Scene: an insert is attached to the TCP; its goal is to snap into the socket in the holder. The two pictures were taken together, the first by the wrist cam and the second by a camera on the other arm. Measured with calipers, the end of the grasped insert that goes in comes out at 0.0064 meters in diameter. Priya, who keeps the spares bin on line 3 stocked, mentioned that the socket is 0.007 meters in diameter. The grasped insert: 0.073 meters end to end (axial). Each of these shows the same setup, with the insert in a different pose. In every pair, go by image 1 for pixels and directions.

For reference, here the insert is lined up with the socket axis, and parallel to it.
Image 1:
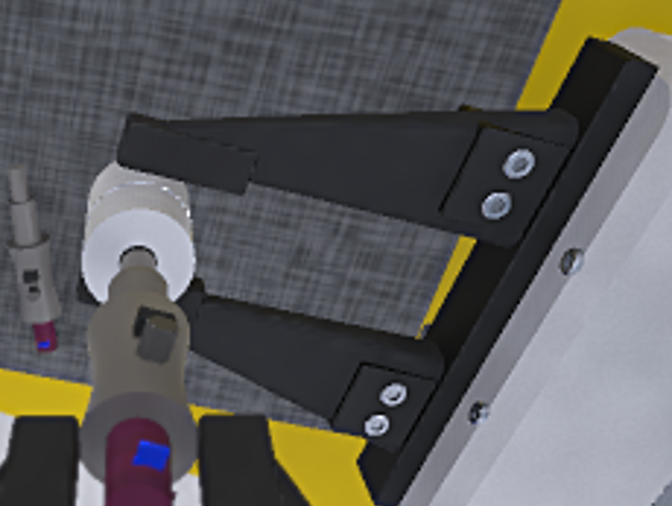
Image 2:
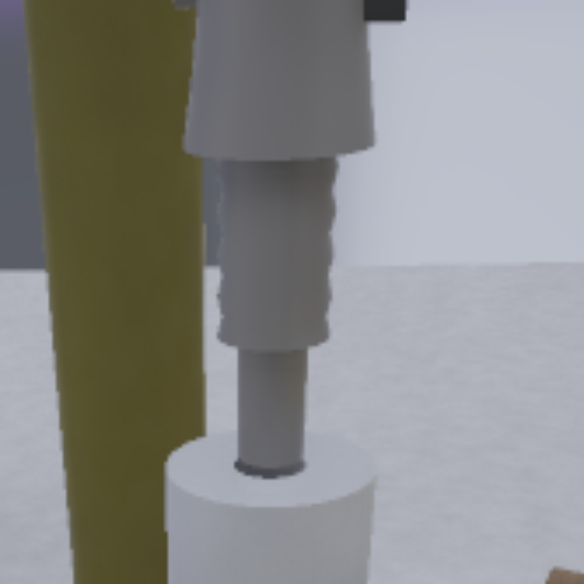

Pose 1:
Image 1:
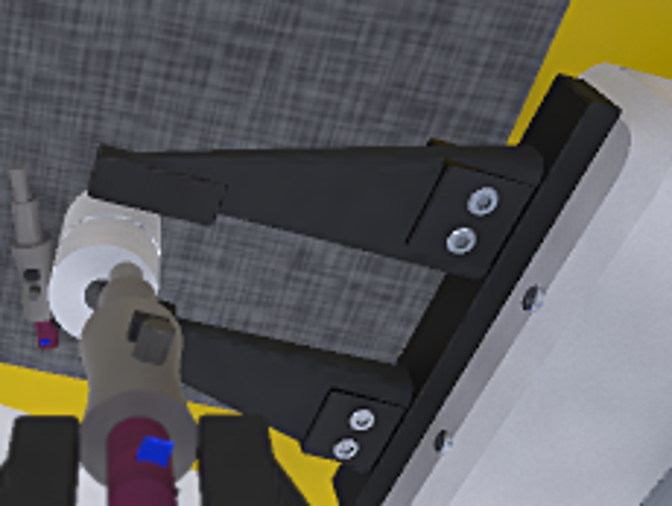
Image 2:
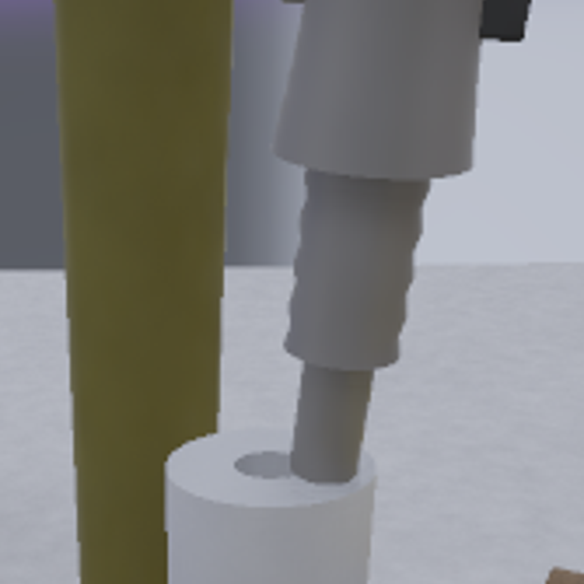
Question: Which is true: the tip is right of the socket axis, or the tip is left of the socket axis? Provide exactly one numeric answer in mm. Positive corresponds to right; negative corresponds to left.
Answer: 3.8
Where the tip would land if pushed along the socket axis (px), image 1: [125, 276]
